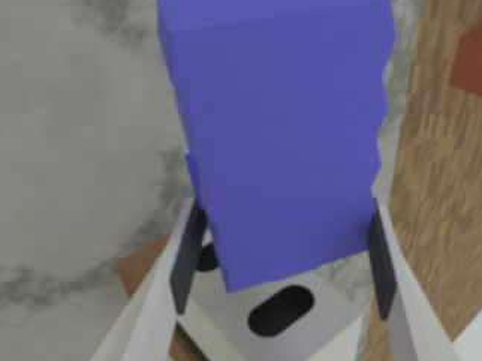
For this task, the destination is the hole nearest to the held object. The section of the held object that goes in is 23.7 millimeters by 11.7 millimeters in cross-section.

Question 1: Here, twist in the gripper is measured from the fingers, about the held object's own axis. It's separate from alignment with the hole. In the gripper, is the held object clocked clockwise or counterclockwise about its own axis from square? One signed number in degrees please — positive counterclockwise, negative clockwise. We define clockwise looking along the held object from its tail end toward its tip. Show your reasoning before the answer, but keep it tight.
Across its tip, its midline runs from (256, 272) to (324, 251)
Square in the fingers, that would run from (255, 262) to (327, 260)
So it's rolled about 20° counterclockwise
So: 20
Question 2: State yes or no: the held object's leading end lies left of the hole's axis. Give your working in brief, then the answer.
Tip at (291, 261), hole at (282, 309)
Gap along the axis ≈ 20.5 mm
Pushed straight in, it lands at (290, 303)
Its miss has a component of 8.6 px right
Scale that way ≈ 2.98 px/mm
Offset = 8.6 / 2.98 = 2.9 mm
So: No
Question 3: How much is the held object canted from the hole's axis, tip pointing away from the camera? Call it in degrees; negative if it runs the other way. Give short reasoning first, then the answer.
Tip at (291, 261)
50 mm back along its center line: (279, 120)
If it were straight, that would be at (293, 113)
The difference has a component of 6.3 px toward the camera
At about 2.05 px/mm, that's 6.3 / 2.05 = 3.1 mm
Its tail end leans asin(3.1 / 50) = 4° that way, so its tip points away from the camera
So: 4
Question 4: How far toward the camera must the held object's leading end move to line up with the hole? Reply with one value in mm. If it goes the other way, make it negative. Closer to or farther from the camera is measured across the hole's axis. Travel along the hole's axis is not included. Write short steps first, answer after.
Tip at (291, 261), hole at (282, 309)
Gap along the axis ≈ 20.5 mm
Pushed straight in, it lands at (290, 303)
Its miss has a component of 6.3 px away from the camera
Scale that way ≈ 2.45 px/mm
Offset = 6.3 / 2.45 = 2.6 mm
So: 2.6
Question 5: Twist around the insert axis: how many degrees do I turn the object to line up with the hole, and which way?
23°, counterclockwise
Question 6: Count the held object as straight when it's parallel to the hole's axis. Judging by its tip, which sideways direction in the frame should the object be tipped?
Left
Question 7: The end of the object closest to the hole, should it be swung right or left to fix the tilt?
It should be swung left.
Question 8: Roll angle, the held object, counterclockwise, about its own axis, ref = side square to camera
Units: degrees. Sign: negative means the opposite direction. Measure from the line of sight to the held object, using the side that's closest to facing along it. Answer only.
15
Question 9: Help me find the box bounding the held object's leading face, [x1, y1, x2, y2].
[255, 242, 326, 281]
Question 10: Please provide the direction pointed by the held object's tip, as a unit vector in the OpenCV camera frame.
[0.04, 0.74, 0.68]
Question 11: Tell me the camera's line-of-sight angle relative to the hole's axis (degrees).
37
